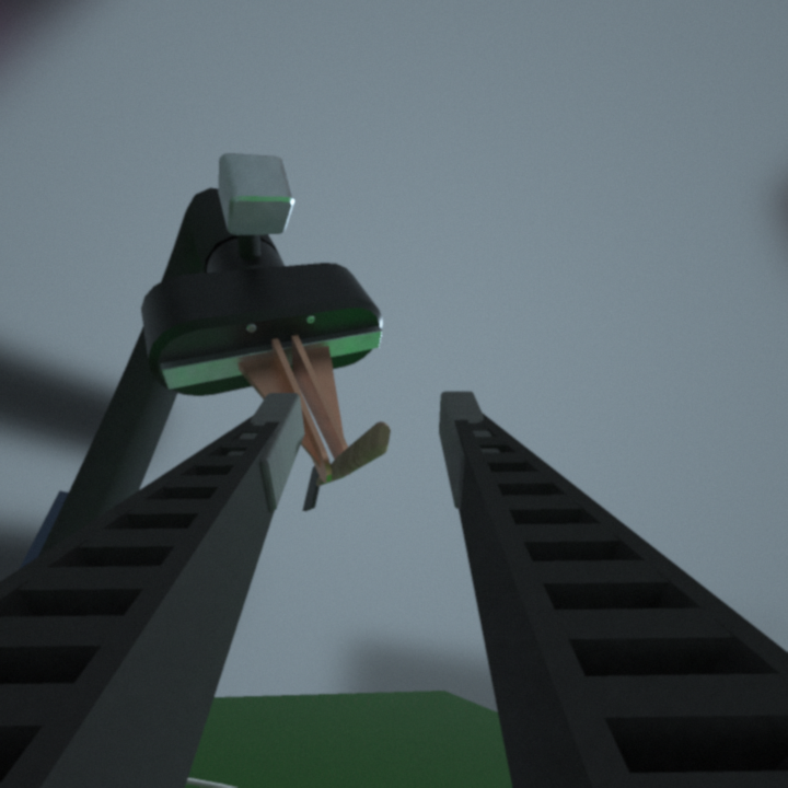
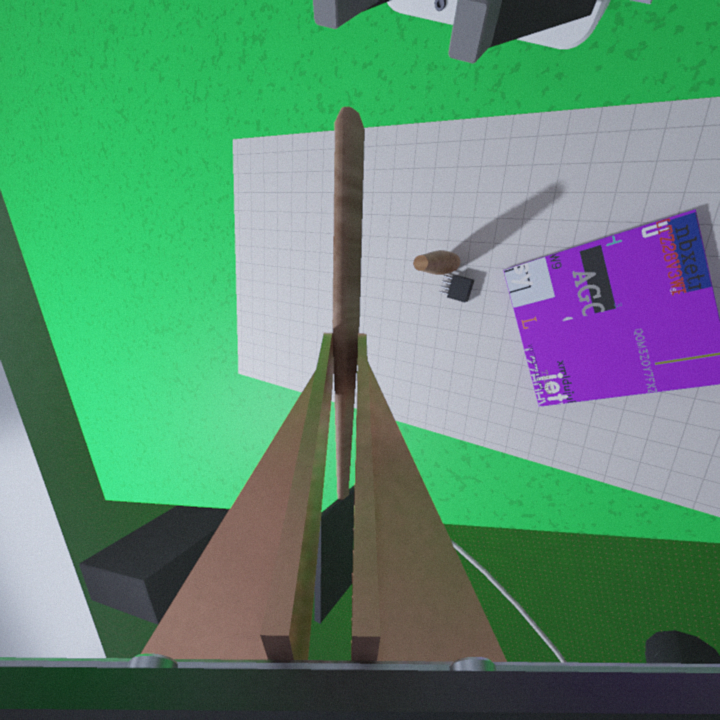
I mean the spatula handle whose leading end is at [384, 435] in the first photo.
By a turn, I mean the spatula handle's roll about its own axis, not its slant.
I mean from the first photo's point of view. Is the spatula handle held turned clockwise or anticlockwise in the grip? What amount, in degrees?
clockwise, 30°
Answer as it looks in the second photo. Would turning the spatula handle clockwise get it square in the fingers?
yes
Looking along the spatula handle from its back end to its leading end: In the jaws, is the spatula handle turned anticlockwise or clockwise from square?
anticlockwise
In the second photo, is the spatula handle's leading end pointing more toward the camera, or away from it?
away
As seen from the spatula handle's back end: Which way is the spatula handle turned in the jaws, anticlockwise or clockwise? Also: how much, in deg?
anticlockwise, 30°
